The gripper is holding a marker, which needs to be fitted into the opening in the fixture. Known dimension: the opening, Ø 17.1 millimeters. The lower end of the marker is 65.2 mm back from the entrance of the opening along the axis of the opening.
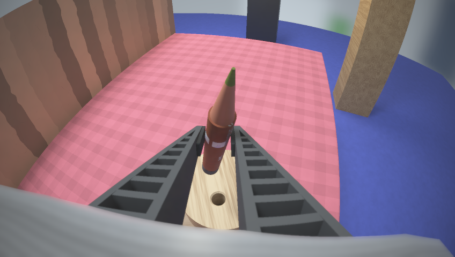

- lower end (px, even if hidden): (210, 167)
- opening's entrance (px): (218, 198)
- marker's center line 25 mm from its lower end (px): (212, 157)
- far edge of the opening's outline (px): (217, 192)
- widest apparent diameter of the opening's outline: 14 px
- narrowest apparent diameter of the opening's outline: 13 px
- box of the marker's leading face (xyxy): [202, 160, 217, 174]
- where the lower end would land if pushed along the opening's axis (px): (214, 196)
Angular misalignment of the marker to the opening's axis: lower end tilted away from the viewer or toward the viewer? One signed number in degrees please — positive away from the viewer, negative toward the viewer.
16
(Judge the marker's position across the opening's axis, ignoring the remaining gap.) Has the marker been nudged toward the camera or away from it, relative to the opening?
Away from it
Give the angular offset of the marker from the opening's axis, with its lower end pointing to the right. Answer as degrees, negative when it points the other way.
-7
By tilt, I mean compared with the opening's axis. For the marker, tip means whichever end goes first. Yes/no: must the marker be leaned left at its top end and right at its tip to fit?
yes
